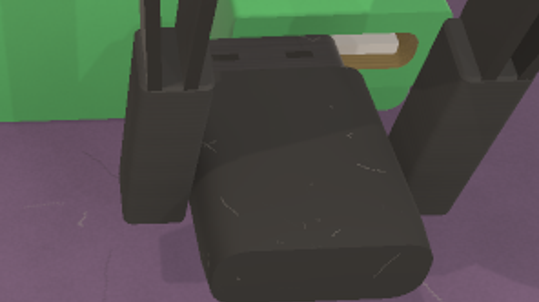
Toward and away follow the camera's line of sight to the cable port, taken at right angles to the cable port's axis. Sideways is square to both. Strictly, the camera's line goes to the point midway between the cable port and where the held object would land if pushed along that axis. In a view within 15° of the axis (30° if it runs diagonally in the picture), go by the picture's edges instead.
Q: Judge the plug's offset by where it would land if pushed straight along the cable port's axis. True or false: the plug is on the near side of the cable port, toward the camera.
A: True
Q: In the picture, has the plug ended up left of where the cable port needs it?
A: Yes
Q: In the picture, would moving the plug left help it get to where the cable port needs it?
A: No
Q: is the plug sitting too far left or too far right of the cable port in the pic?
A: too far left
